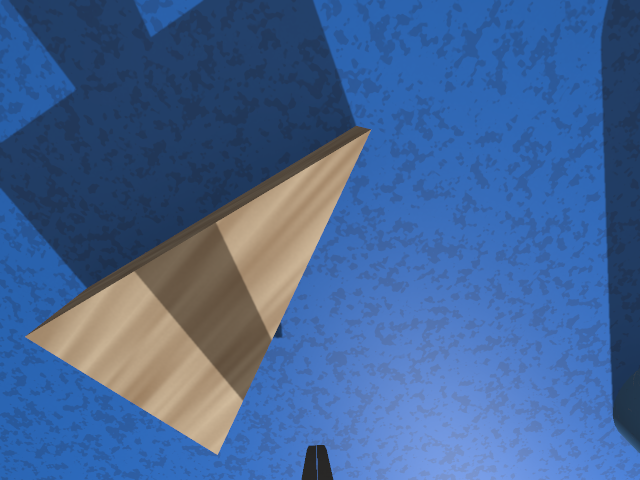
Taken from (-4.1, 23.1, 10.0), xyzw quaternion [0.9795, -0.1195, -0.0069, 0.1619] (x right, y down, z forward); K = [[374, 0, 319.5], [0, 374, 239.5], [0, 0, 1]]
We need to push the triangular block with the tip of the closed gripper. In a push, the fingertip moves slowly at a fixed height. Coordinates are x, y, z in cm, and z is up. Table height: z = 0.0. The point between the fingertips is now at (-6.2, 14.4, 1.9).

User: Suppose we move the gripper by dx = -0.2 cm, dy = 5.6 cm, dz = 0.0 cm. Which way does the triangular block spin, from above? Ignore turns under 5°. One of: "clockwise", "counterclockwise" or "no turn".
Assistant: counterclockwise

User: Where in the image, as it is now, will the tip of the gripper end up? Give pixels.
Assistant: (252, 272)

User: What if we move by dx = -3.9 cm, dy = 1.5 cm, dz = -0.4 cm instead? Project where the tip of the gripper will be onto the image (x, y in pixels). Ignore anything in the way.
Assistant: (170, 424)

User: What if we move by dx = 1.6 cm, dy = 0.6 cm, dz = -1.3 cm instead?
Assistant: (362, 390)
